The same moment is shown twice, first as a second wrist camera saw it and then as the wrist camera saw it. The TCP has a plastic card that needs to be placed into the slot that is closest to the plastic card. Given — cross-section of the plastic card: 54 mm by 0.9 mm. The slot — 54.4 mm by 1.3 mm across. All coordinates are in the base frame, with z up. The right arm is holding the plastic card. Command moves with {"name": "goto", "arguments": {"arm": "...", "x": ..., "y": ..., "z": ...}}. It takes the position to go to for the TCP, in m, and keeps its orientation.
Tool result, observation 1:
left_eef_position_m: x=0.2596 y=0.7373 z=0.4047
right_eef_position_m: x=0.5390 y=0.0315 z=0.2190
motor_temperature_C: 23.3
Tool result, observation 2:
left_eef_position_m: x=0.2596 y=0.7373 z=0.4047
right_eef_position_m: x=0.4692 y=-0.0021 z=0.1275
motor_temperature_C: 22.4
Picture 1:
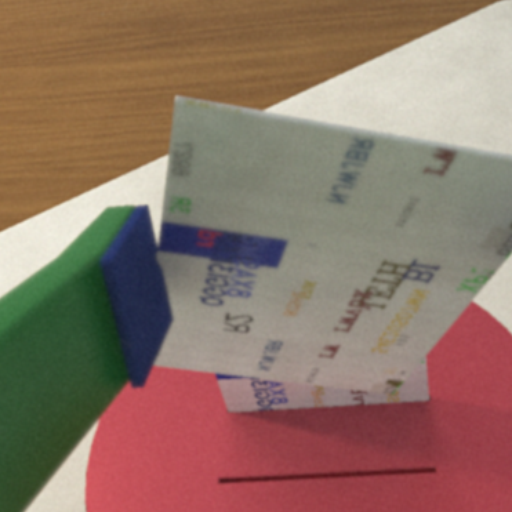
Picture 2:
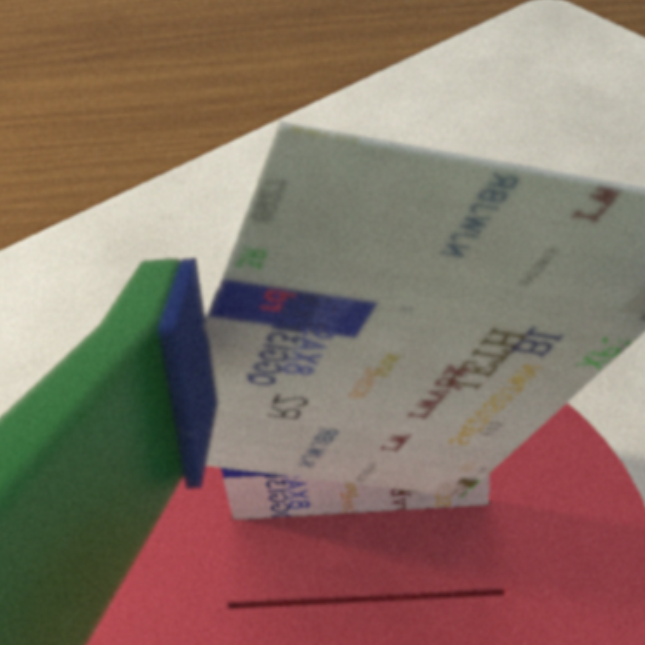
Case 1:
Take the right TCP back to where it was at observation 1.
{"name": "goto", "arguments": {"arm": "right", "x": 0.5390, "y": 0.0315, "z": 0.2190}}
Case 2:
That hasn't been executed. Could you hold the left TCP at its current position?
{"name": "goto", "arguments": {"arm": "left", "x": 0.2596, "y": 0.7373, "z": 0.4047}}
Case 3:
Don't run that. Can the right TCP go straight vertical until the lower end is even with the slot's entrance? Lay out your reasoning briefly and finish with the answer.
Now at x=0.4692 y=-0.0021 z=0.1275
Move by x=0.0000 y=0.0000 z=-0.0420
x: 0.4692 + 0.0000 = 0.4692
y: -0.0021 + 0.0000 = -0.0021
z: 0.1275 - 0.0420 = 0.0855
Answer: {"name": "goto", "arguments": {"arm": "right", "x": 0.4692, "y": -0.0021, "z": 0.0855}}
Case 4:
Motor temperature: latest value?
22.4 C
